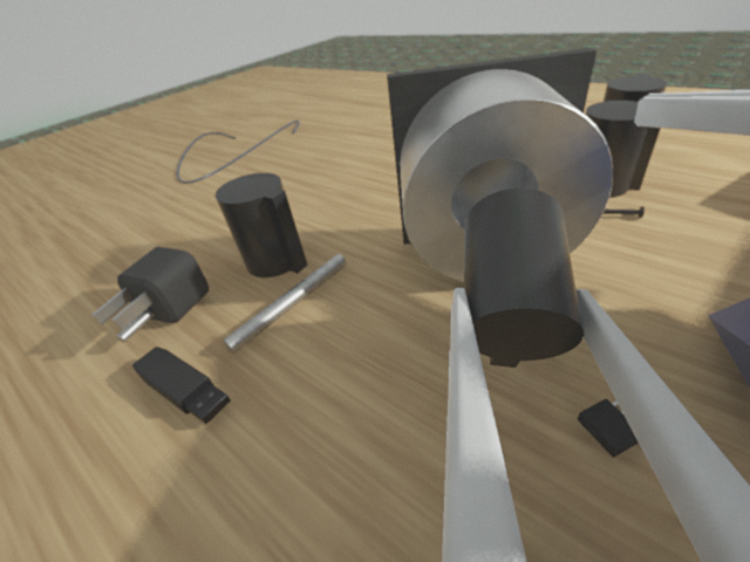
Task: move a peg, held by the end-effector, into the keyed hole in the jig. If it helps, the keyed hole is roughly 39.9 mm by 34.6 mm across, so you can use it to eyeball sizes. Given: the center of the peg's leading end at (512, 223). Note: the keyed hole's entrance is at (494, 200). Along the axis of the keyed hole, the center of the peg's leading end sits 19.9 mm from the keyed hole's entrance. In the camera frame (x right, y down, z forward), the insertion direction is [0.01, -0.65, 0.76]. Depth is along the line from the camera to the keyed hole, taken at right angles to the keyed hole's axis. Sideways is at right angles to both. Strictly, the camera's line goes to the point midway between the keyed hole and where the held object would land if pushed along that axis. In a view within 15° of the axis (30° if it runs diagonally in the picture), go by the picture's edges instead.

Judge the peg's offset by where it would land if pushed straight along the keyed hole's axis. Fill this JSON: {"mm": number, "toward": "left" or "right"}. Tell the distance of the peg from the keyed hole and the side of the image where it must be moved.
{"mm": 2.4, "toward": "left"}
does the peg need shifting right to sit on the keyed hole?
no
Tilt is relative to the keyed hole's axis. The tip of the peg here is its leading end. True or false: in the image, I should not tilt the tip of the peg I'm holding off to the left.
False
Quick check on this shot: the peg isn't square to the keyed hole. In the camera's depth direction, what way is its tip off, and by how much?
Toward the camera, 10°
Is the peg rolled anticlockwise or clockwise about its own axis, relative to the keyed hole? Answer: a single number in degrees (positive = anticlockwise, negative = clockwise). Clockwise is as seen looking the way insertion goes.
-7
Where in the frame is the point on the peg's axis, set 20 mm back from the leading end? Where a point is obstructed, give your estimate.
(515, 267)
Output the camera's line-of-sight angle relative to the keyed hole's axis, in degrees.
32
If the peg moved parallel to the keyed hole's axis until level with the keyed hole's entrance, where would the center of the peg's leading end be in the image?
(500, 197)
